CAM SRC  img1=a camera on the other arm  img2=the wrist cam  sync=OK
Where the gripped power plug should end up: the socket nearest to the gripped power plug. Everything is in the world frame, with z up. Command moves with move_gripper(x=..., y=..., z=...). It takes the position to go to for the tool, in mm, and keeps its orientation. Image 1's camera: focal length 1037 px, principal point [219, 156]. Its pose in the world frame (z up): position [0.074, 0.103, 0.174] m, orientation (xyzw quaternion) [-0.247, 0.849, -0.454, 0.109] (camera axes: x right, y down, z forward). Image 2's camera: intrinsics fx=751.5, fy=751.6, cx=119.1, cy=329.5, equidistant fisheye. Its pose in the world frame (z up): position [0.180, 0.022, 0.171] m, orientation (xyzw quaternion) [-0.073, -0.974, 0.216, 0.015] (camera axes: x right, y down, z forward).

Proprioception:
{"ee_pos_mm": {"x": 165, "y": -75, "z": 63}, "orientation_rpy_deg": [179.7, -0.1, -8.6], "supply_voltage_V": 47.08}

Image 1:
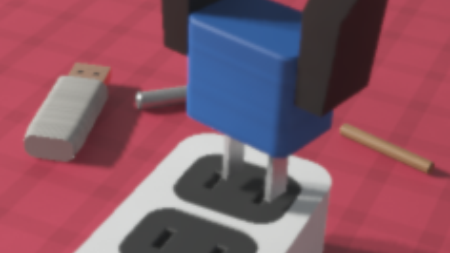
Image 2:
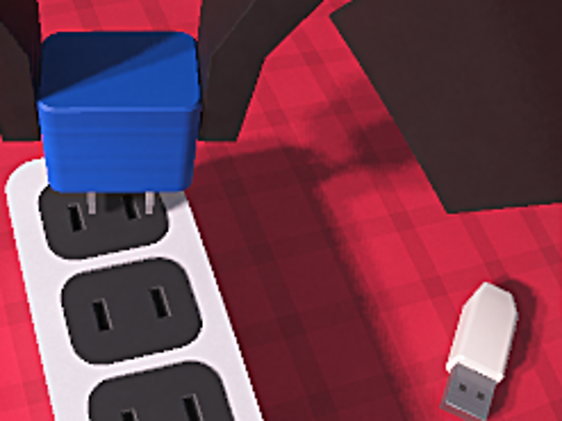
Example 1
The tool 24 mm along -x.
move_gripper(x=141, y=-75, z=63)
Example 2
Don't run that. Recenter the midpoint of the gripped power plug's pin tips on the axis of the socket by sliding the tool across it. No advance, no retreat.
move_gripper(x=169, y=-75, z=63)
